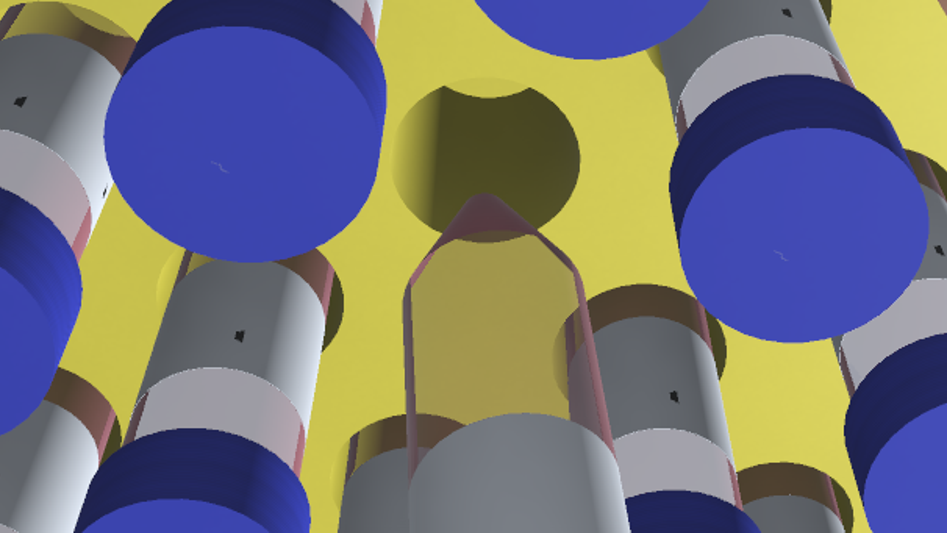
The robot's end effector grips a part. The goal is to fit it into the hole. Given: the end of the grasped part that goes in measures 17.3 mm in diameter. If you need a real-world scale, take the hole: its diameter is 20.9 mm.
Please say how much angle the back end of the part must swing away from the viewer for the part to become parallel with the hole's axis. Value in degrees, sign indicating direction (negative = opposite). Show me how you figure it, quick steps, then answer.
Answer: Leading end at (483, 210)
30 mm back along its center line: (505, 407)
If it were straight, that would be at (480, 388)
The difference has a component of 20.3 px away from the viewer
At about 9.3 px/mm, that's 20.3 / 9.3 = 2.2 mm
Its back end leans asin(2.2 / 30) = 4° that way, so its leading end points toward the viewer
So: -4

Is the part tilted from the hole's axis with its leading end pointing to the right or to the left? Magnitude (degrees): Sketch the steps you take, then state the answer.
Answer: Leading end at (483, 210)
30 mm back along its center line: (505, 407)
If it were straight, that would be at (480, 388)
The difference has a component of 26.1 px to the right
At about 11.56 px/mm, that's 26.1 / 11.56 = 2.3 mm
Its back end leans asin(2.3 / 30) = 4° that way, so its leading end points to the left
So: Left, 4°

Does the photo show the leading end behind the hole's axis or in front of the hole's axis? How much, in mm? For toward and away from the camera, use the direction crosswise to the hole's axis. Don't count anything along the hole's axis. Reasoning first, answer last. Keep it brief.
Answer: Leading end at (483, 210), hole at (485, 162)
Gap along the axis ≈ 12.9 mm
Pushed straight in, it lands at (485, 150)
Its miss has a component of 11.7 px toward the viewer
Scale that way ≈ 7.97 px/mm
Offset = 11.7 / 7.97 = 1.5 mm
So: In front, 1.5 mm

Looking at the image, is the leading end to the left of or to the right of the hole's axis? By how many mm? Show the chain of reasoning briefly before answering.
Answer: Leading end at (483, 210), hole at (485, 162)
Gap along the axis ≈ 12.9 mm
Pushed straight in, it lands at (485, 150)
Its miss has a component of 0.9 px to the left
Scale that way ≈ 9.15 px/mm
Offset = 0.9 / 9.15 = 0.1 mm
So: Left, 0.1 mm
